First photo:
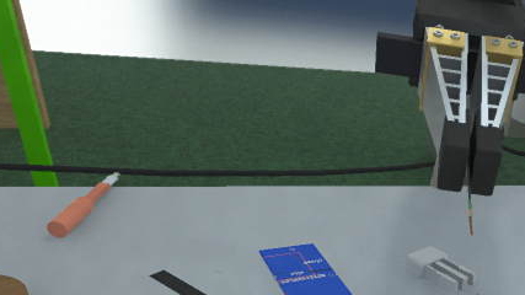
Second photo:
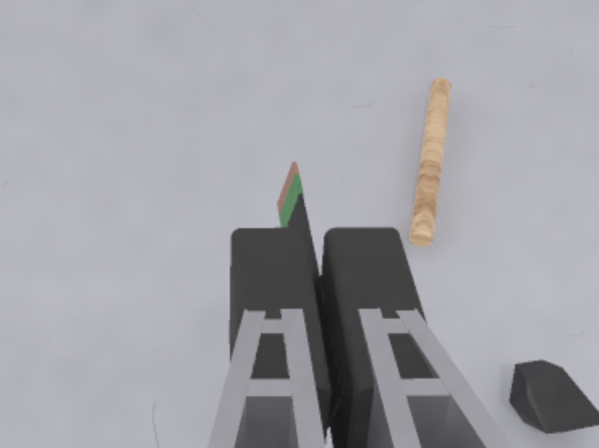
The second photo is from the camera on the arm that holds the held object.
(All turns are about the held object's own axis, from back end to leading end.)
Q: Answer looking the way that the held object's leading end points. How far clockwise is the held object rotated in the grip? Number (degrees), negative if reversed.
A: 15.6
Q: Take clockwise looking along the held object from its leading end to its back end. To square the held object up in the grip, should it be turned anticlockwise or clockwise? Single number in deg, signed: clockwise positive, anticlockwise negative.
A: 15.6
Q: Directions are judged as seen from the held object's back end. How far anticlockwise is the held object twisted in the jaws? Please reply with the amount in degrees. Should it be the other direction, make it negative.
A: -15.6
